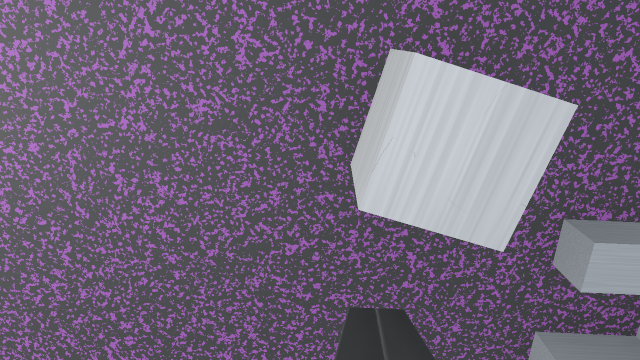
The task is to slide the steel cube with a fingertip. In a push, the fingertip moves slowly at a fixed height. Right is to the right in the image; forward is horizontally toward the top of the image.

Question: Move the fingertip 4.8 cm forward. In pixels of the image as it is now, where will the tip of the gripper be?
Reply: (384, 125)

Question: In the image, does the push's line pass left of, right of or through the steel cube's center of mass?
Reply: Left of it

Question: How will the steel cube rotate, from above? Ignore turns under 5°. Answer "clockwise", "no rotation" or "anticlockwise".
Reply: clockwise
